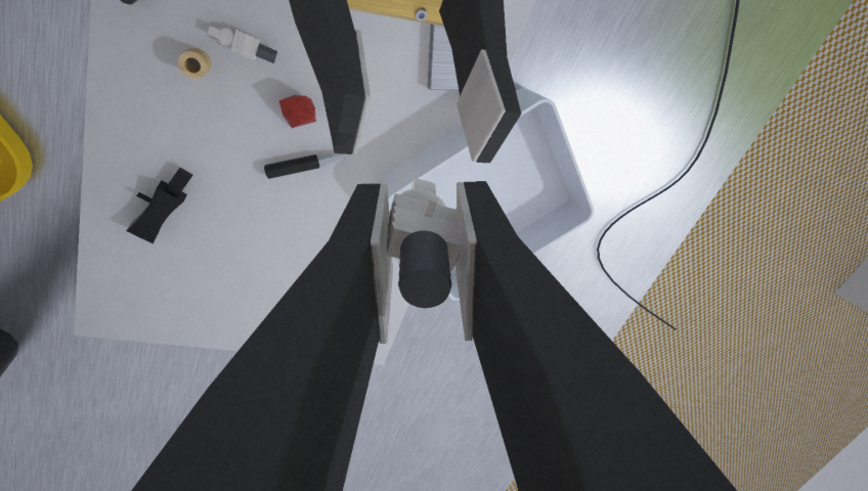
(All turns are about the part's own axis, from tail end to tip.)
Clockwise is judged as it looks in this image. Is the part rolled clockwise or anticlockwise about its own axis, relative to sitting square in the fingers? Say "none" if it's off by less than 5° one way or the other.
Clockwise

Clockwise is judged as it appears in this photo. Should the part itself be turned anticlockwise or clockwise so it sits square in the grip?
Anticlockwise

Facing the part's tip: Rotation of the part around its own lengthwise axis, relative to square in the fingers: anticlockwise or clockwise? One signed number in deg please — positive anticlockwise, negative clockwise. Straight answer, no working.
18

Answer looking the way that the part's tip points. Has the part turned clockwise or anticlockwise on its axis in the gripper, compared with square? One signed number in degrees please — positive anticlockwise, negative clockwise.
-18
